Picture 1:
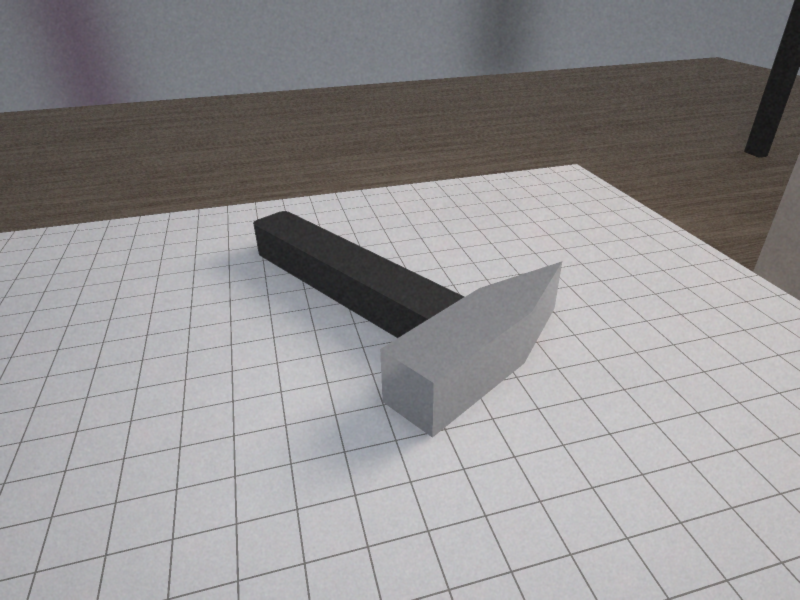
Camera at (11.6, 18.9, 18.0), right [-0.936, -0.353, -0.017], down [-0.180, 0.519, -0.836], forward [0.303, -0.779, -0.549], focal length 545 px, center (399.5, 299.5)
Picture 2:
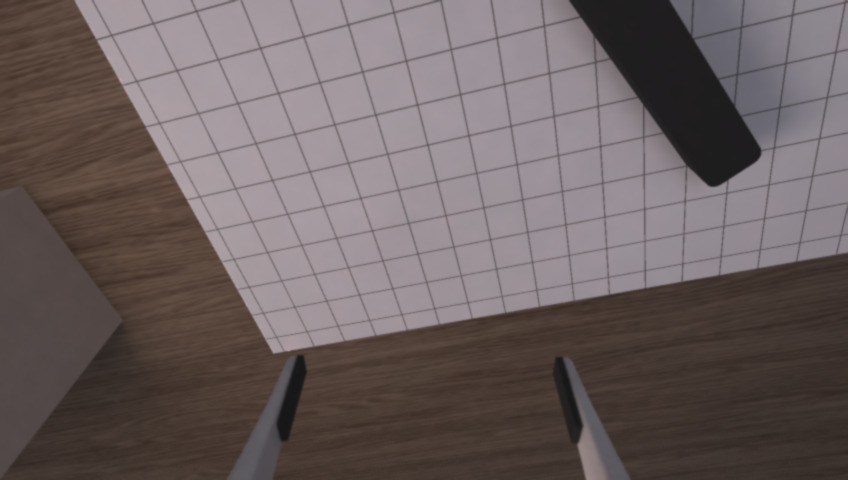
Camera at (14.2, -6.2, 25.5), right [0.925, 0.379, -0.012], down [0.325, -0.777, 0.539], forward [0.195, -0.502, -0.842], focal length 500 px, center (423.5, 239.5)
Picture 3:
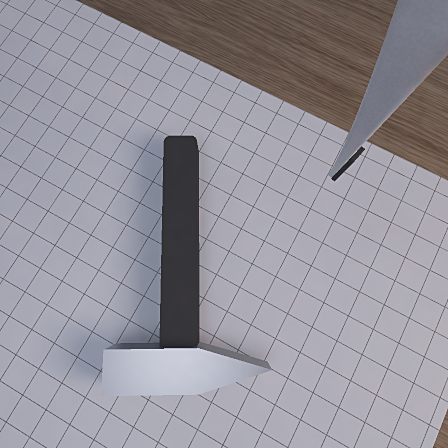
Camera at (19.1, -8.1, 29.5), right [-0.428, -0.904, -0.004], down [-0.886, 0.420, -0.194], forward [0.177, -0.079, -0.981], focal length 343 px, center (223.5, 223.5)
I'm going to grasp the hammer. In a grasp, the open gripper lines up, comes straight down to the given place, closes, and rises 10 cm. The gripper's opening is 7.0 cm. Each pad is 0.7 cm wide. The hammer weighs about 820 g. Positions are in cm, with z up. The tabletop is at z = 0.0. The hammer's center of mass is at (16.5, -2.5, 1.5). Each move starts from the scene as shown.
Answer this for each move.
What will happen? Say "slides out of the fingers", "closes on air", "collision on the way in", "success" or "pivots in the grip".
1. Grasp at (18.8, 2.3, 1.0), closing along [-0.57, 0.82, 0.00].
slides out of the fingers
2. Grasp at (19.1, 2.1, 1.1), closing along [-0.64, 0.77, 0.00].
slides out of the fingers
